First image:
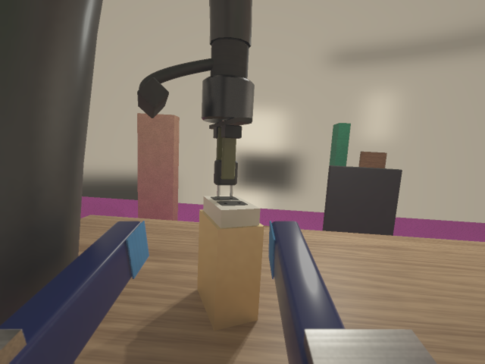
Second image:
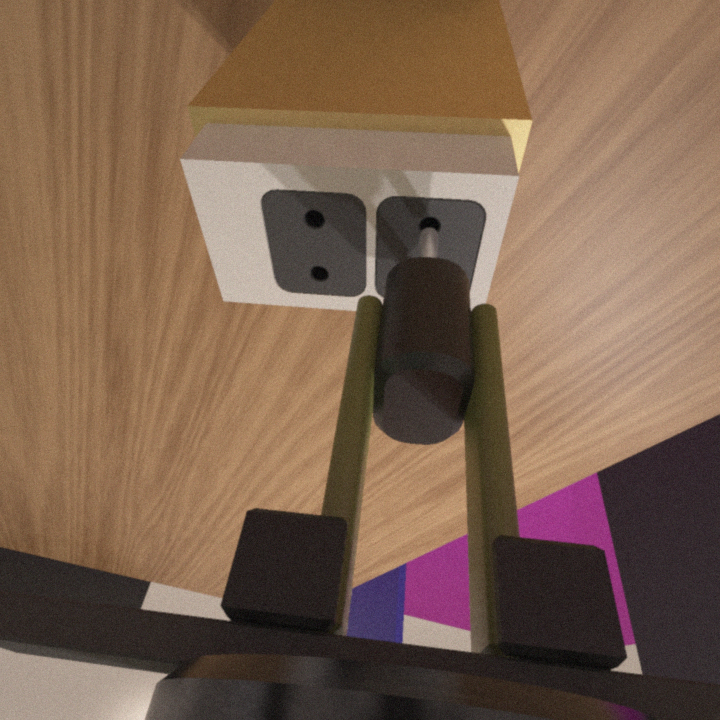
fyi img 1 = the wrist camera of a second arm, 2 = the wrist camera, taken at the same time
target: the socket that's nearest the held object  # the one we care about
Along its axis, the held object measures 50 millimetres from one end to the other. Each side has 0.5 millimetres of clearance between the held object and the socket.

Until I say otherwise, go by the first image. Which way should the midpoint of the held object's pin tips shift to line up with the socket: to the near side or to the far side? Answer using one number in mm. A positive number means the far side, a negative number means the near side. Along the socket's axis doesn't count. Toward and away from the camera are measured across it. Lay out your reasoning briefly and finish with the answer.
The first image: tip at (224, 196), socket at (224, 198)
The second image: tip at (425, 262), socket at (425, 255)
Let g be the gap along the axis, d the offset away from the first image's camera, and s the offset to the right in the first image
s ≈ 0.2 mm
In the first image it looks 2.9 mm out along the axis: 0.98 g + 0.19 d = 2.9
In the second image it looks 0.0 mm across the axis (right is positive): 0.92 d - 0.38 s = 0.0
Solving: g = 2.9 mm, d = 0.1 mm
Final answer: -0.1

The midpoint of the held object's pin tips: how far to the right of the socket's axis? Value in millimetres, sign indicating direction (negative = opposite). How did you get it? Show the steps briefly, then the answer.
Tip at (224, 196), socket at (224, 198)
Gap along the axis ≈ 2.9 mm
Pushed straight in, it lands at (224, 198)
Its miss has a component of 0.2 px right
Scale that way ≈ 0.71 px/mm
Offset = 0.2 / 0.71 = 0.3 mm
Final answer: +0.3
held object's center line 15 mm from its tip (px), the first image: (225, 185)
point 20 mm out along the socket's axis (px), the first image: (225, 184)
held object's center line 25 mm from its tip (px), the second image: (423, 325)
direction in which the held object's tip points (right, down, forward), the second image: [0.11, -0.76, 0.64]
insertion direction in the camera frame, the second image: [0.11, -0.76, 0.64]
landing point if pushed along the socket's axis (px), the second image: (425, 256)
